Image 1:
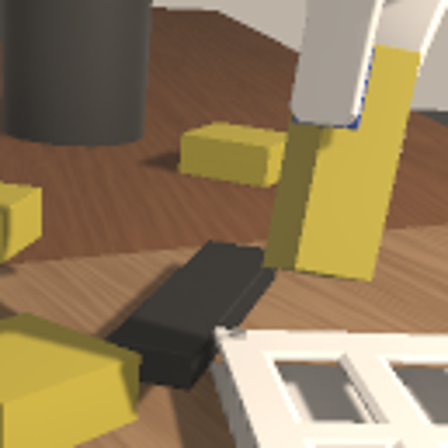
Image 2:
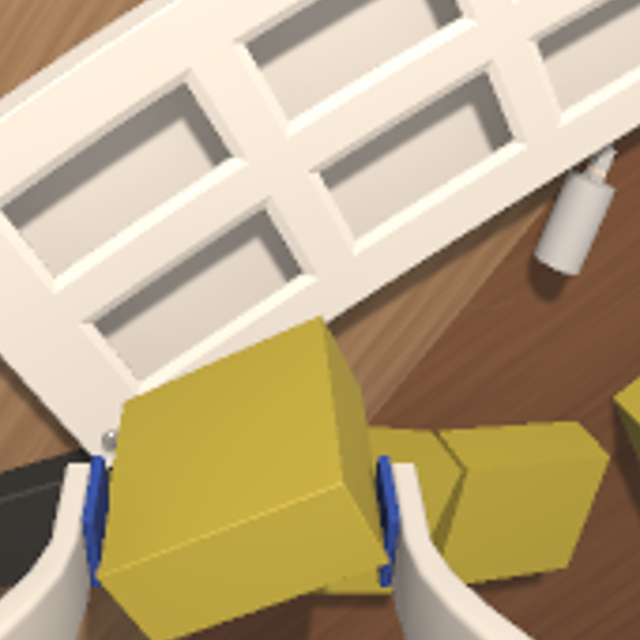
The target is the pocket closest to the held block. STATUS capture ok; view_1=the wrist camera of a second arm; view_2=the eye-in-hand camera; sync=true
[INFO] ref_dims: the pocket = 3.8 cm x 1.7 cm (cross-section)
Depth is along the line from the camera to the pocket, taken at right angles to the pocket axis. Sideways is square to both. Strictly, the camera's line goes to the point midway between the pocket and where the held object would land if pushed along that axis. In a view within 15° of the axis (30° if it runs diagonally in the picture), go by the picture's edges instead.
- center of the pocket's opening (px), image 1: (321, 384)
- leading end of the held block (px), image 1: (312, 274)
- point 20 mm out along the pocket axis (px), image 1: (336, 298)
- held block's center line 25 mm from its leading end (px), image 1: (337, 152)
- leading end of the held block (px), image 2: (241, 394)
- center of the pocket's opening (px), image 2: (201, 299)
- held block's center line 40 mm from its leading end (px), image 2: (241, 558)
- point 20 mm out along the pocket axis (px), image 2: (232, 351)
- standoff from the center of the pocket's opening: 24.5 mm
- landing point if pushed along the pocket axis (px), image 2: (203, 327)
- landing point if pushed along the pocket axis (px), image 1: (297, 379)

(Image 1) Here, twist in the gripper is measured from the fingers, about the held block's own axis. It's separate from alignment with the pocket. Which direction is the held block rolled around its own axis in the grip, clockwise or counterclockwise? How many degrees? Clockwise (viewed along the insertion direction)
counterclockwise, 27.3°

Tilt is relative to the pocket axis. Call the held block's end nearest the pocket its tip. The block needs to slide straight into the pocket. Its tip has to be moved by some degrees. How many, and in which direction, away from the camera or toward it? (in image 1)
16.9 degrees, away from the camera.

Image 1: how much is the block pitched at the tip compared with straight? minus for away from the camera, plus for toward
+16.9°

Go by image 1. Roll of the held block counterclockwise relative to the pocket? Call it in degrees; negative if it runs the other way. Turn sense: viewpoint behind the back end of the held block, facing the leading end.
-1.9

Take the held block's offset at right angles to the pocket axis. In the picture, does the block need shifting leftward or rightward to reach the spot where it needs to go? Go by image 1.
It needs shifting rightward.

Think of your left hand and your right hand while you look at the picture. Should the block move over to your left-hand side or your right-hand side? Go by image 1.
It should move over to the right-hand side.

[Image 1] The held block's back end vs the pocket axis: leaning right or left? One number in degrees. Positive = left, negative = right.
-2.9
